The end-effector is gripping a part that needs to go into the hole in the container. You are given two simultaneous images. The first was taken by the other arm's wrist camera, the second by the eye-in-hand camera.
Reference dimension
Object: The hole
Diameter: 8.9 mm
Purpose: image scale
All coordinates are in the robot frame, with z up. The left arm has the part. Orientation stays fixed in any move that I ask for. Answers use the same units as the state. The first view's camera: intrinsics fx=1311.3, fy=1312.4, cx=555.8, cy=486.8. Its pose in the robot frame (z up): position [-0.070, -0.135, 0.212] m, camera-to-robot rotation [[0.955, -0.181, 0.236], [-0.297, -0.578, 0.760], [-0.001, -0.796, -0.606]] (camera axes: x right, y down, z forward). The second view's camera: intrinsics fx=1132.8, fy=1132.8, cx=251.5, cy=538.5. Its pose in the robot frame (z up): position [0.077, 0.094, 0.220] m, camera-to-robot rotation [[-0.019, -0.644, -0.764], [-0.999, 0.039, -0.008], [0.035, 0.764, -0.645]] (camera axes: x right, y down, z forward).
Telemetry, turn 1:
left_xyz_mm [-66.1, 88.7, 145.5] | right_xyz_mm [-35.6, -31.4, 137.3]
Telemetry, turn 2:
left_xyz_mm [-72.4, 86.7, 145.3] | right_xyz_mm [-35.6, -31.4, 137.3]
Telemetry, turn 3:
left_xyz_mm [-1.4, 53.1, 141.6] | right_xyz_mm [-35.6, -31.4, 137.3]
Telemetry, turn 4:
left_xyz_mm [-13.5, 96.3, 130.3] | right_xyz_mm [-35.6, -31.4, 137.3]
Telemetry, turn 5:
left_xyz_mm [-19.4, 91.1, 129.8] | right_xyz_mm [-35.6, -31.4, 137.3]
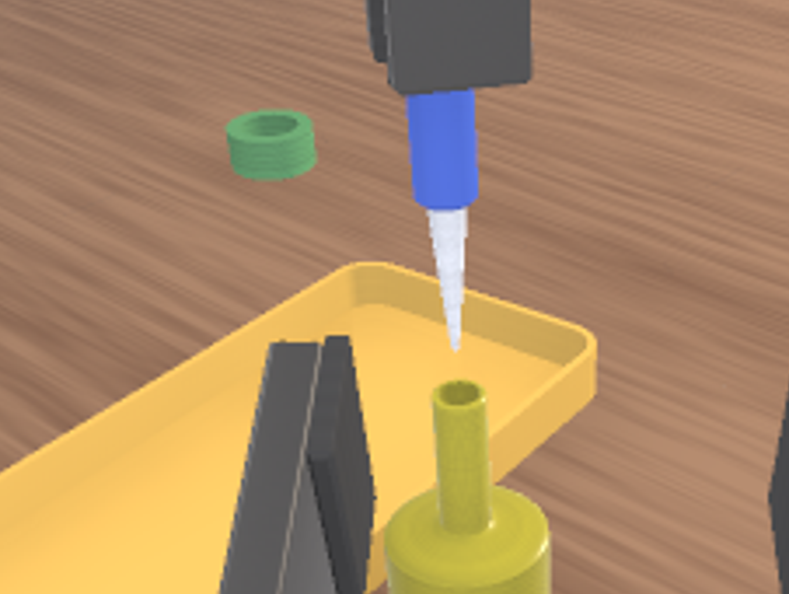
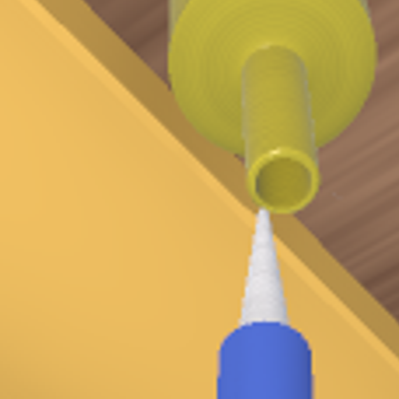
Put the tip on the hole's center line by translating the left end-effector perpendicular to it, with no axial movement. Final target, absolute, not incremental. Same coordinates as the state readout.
[-19.9, 87.6, 129.8]
